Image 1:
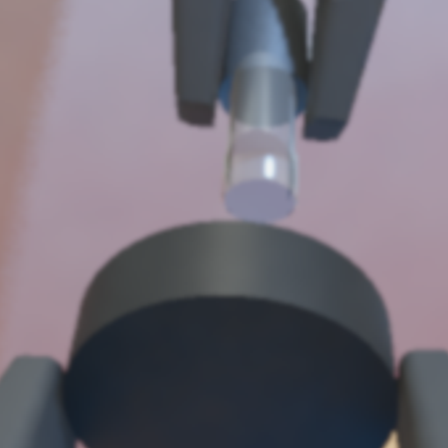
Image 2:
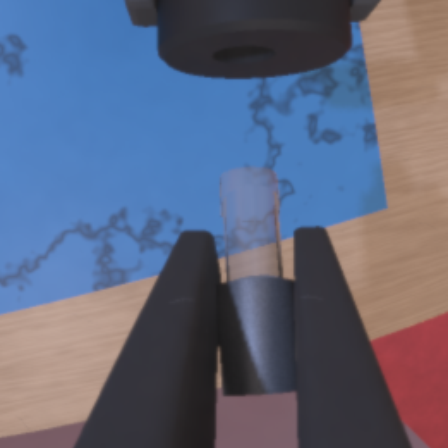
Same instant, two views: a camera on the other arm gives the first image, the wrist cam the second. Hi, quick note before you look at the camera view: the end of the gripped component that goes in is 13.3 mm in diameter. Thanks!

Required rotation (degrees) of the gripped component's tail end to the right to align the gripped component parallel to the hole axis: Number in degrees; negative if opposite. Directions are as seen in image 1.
0

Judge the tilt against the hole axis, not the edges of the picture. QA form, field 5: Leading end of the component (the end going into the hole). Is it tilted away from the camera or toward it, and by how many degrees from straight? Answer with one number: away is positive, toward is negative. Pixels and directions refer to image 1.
15°

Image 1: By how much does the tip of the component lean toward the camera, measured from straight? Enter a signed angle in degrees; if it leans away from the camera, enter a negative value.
-15°

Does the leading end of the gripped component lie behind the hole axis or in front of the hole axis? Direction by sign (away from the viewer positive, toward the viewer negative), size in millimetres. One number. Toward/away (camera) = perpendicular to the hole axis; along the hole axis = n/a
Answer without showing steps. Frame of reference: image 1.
-0.3

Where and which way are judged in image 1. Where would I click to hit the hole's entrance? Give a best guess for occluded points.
[253, 320]

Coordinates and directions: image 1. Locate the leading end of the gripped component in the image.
[259, 201]

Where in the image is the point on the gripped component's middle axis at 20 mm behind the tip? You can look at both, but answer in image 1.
[262, 116]

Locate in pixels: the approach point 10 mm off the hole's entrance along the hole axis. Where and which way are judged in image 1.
[254, 275]

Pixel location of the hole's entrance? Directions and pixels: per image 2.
[243, 55]

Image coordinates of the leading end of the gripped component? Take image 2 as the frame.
[248, 176]

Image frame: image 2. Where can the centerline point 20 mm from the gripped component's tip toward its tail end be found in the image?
[253, 262]

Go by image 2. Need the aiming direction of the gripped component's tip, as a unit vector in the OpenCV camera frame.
[-0.09, -0.92, 0.38]

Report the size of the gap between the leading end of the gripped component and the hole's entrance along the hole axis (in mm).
28.5 mm

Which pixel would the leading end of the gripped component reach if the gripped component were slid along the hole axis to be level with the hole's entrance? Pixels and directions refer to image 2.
[242, 54]

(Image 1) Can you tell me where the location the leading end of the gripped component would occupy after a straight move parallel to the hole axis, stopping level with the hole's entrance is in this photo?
[255, 319]

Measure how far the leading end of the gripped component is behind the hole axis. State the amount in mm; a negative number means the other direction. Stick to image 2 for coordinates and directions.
-0.3

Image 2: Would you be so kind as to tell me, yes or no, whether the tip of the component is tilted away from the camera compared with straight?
Yes

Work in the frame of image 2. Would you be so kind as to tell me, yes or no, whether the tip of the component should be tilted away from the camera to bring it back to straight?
No
